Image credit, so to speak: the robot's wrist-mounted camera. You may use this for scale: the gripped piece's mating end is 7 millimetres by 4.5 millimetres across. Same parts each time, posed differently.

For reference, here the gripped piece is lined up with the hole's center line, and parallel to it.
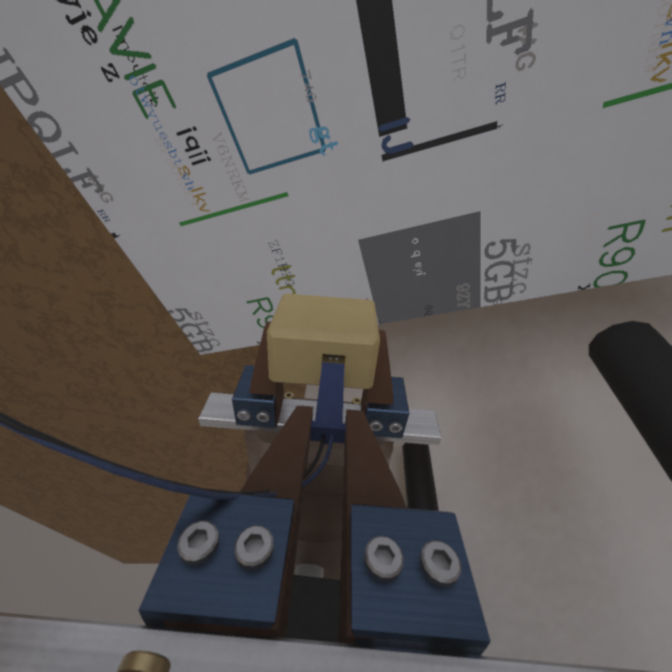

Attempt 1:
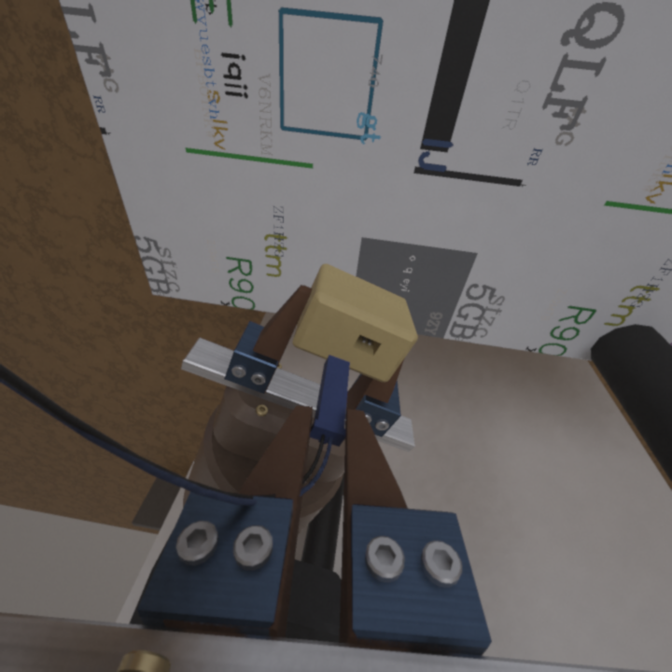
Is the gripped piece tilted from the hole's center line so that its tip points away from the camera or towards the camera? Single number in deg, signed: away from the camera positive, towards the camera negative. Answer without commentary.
-6
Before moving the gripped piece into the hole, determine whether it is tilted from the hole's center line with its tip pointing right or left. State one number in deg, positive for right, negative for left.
3
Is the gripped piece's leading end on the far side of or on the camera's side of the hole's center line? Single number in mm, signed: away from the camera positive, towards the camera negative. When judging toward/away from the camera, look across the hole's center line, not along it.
2.6
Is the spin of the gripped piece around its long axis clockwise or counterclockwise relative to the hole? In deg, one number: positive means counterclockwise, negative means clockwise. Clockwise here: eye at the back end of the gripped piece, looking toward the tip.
3
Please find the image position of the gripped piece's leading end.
(336, 362)
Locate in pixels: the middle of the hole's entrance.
(366, 345)
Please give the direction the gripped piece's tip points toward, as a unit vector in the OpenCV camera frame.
[0.10, -0.60, 0.79]
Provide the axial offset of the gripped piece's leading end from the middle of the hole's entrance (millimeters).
5.9 mm

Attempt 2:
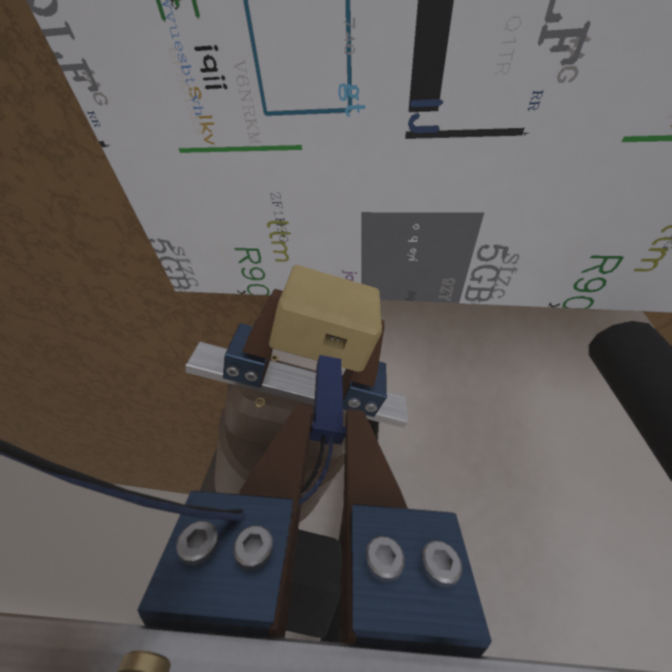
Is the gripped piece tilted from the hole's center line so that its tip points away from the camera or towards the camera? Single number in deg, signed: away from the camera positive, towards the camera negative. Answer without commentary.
-1
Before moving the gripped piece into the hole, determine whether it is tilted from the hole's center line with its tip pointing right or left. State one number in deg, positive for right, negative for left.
-4
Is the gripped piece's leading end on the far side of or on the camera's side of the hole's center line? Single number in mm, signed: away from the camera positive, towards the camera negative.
-2.1
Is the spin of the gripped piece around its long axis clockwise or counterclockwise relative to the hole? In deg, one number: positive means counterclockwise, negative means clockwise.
2
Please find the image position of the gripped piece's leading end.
(328, 361)
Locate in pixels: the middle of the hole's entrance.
(334, 342)
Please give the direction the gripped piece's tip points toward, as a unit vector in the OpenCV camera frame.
[0.01, -0.62, 0.79]
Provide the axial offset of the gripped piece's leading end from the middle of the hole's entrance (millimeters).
12.6 mm

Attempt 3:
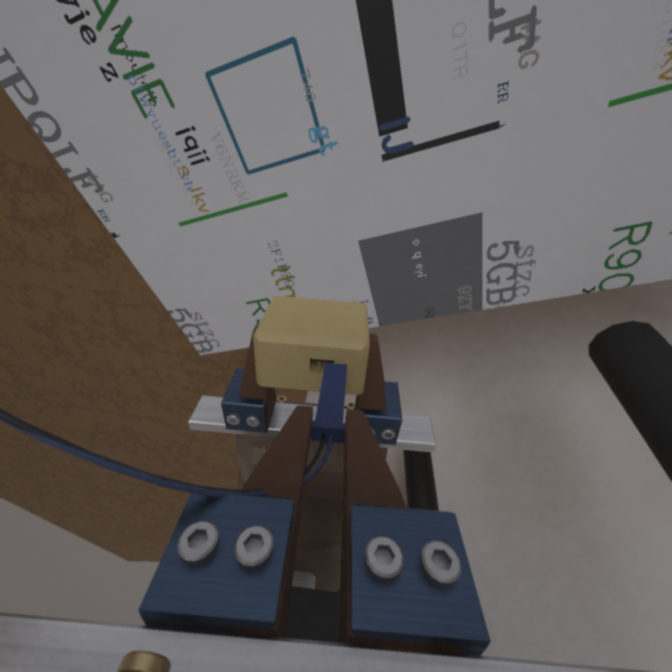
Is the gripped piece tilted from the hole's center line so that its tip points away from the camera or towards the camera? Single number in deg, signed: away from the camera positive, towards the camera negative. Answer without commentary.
0
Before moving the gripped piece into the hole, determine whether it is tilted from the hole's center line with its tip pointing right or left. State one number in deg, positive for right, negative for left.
1
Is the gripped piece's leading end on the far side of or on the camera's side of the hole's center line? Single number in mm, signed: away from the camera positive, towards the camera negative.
0.1
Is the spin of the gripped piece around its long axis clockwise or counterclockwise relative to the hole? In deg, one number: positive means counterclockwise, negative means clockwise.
2
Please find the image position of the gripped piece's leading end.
(336, 368)
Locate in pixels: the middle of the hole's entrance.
(321, 366)
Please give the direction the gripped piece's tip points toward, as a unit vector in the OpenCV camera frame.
[0.09, -0.51, 0.86]
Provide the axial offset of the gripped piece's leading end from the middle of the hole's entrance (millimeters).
0.2 mm

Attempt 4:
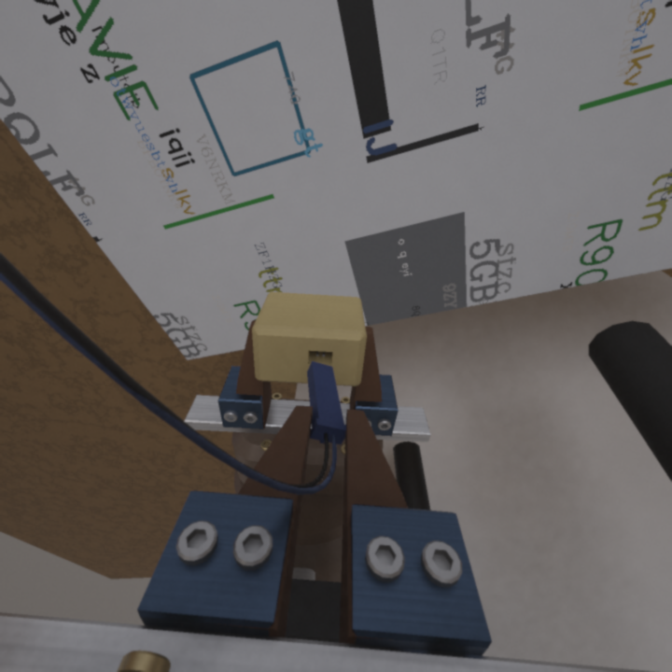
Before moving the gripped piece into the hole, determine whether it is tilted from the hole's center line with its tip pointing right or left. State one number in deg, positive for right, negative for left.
-8
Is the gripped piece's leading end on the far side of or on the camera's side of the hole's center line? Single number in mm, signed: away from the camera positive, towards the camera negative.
1.7
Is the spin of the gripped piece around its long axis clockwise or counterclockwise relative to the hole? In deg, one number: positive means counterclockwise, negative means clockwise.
-19
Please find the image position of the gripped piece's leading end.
(319, 368)
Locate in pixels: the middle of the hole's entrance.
(320, 358)
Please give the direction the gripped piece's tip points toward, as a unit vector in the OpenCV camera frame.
[-0.12, -0.50, 0.86]
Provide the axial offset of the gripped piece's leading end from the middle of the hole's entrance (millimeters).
3.5 mm

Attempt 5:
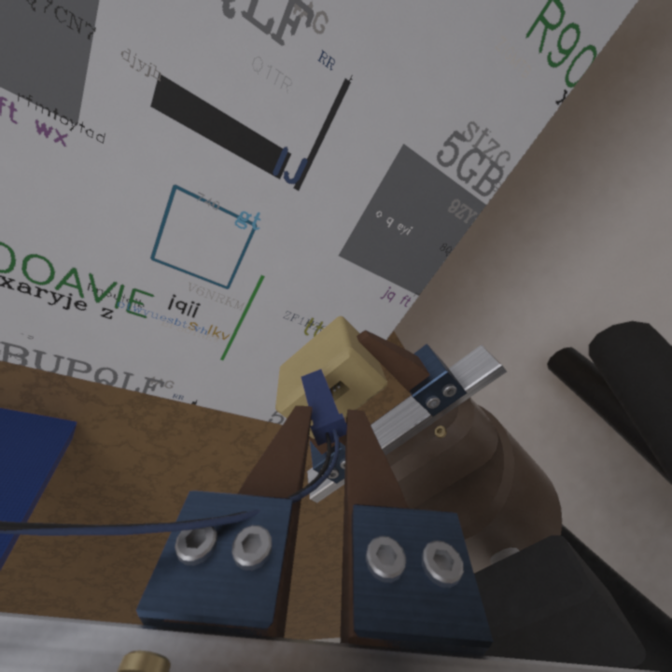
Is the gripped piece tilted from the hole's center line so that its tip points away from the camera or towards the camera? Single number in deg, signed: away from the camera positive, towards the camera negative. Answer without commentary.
4
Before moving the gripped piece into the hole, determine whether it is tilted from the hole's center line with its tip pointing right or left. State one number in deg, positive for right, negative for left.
-8
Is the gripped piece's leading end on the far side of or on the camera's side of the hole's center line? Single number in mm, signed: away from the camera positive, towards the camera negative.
-9.9
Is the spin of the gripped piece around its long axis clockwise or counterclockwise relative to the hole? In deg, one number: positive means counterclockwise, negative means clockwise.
-25
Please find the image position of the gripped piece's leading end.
(313, 377)
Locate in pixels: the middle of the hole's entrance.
(337, 391)
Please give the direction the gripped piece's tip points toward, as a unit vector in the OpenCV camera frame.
[-0.21, -0.36, 0.91]
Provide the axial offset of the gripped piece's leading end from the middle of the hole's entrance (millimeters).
4.8 mm

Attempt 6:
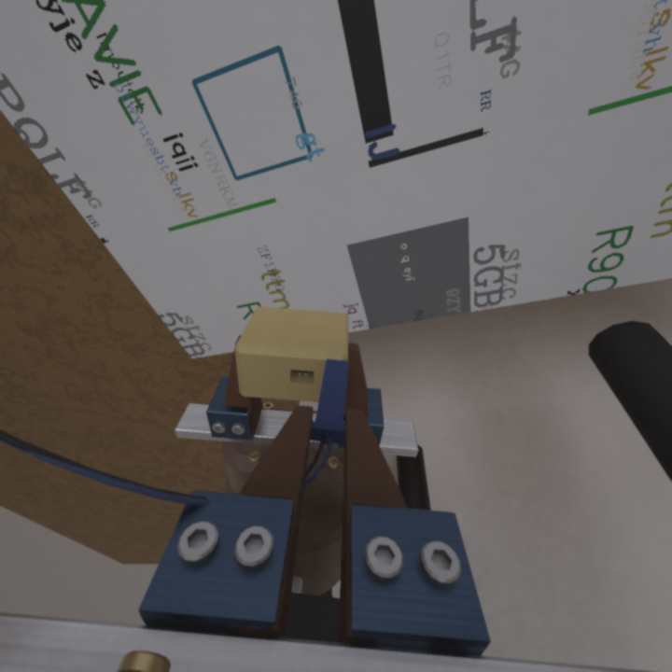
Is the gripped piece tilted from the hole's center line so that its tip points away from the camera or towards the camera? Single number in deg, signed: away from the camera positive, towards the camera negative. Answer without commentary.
-4
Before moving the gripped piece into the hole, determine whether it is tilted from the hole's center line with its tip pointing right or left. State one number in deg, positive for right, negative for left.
2
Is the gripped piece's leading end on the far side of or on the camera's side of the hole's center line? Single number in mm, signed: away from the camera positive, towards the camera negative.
-7.0
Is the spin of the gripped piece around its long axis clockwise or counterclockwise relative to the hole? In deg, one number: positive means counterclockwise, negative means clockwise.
0
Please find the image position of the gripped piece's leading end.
(337, 364)
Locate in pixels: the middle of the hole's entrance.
(302, 376)
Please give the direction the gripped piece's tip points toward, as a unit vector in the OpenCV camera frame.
[0.10, -0.57, 0.82]
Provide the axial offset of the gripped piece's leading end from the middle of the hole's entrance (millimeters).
0.4 mm
